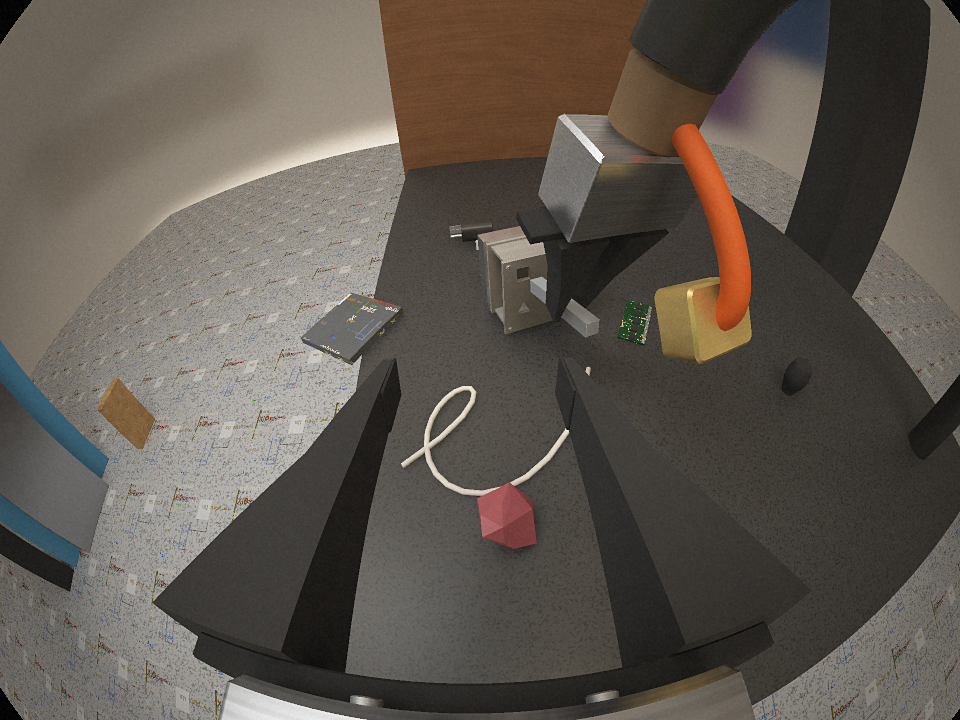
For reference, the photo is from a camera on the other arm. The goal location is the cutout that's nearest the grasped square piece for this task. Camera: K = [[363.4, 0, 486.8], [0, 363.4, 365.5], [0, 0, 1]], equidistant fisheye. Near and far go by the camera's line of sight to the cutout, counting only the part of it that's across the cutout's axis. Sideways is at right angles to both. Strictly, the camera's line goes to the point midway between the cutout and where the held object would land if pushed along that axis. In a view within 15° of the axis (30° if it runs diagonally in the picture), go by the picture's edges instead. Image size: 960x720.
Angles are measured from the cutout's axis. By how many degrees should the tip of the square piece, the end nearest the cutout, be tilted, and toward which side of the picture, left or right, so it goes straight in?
7° to the right

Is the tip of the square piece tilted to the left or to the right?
The tip is tilted to the left.

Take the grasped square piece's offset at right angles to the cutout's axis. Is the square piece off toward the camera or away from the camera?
away from the camera

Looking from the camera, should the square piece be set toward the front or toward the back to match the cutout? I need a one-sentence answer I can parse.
It should be set toward the front.

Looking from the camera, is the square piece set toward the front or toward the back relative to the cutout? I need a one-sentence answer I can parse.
It is set toward the back.

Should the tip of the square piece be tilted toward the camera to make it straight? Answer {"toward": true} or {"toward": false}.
{"toward": true}

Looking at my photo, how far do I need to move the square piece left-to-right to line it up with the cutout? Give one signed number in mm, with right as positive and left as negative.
-2.4 mm
